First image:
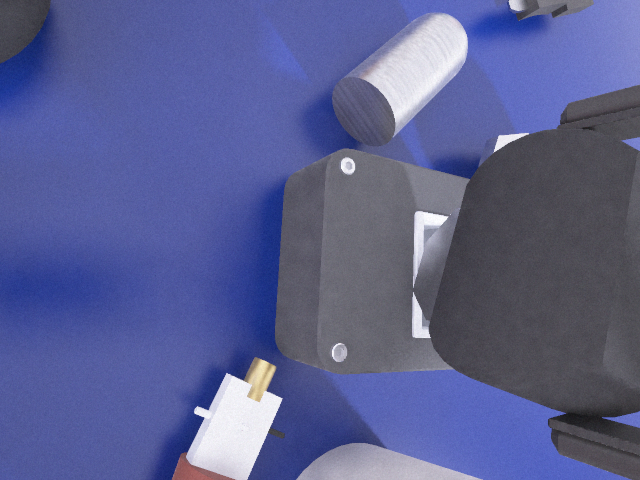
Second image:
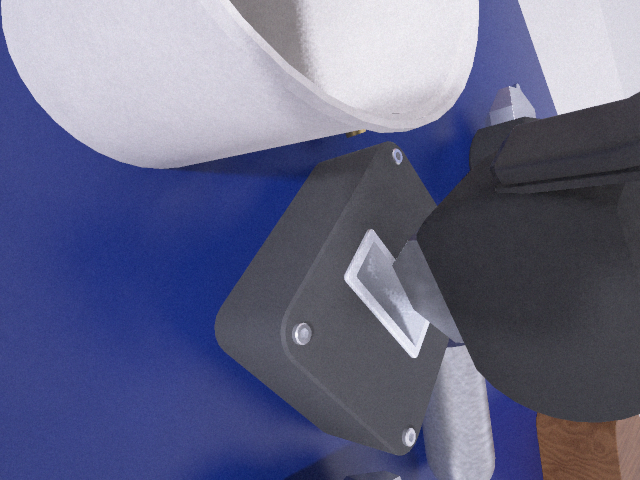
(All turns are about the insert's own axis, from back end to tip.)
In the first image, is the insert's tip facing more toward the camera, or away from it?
Away
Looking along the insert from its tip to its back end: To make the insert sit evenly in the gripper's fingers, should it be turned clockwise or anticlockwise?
Clockwise
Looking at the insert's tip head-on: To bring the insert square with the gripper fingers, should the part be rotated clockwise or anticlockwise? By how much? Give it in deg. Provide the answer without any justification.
Clockwise, 16°
